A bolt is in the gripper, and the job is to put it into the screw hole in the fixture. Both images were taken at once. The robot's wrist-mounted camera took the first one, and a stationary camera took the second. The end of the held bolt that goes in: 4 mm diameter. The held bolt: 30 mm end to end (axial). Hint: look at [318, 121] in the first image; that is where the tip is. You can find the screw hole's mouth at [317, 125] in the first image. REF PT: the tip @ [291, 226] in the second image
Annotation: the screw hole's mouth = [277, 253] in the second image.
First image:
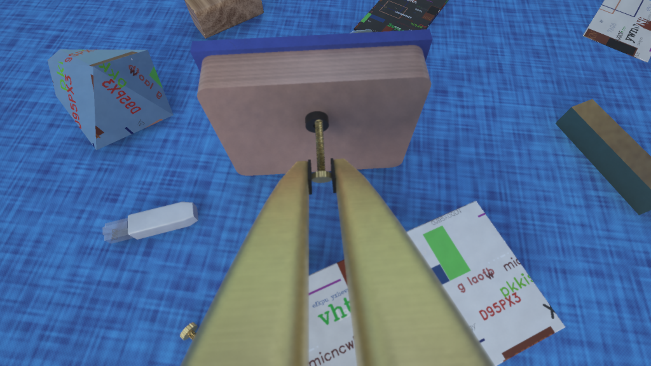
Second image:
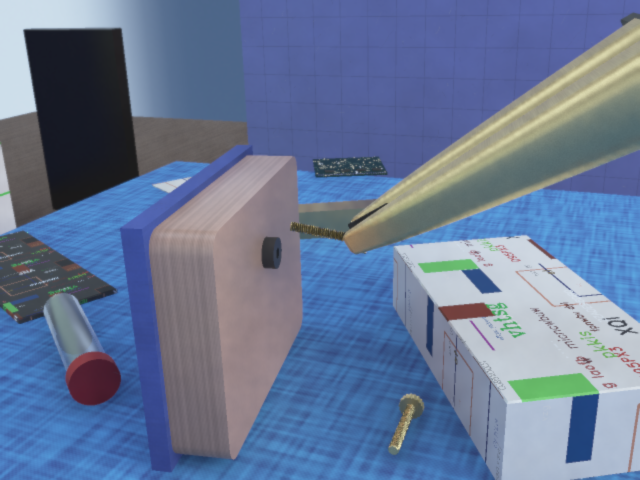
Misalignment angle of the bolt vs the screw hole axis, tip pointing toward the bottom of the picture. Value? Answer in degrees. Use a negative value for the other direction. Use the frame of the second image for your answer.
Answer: -9

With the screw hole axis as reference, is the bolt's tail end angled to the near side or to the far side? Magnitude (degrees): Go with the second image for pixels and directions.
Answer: 3° to the far side

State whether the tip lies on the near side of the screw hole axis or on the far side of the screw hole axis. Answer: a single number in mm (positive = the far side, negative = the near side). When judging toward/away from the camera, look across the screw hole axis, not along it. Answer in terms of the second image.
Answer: -3.0

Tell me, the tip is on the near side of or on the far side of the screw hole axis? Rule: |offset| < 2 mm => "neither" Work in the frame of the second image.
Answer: near side
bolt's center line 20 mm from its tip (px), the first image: [320, 159]
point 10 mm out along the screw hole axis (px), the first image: [318, 141]
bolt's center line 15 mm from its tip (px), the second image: [328, 233]
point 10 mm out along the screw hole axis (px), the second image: [302, 254]
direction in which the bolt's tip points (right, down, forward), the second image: [-0.97, -0.20, 0.15]
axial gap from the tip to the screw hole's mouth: 5.7 mm
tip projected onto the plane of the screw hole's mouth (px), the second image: [276, 225]
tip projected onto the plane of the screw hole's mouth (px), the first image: [318, 112]

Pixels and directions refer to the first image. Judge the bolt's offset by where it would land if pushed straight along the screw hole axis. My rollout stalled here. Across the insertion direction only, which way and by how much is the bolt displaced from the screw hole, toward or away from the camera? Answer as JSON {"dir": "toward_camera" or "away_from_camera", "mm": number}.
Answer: {"dir": "toward_camera", "mm": 11.1}

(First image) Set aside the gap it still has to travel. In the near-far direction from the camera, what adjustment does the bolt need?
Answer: Move it farther from the camera.
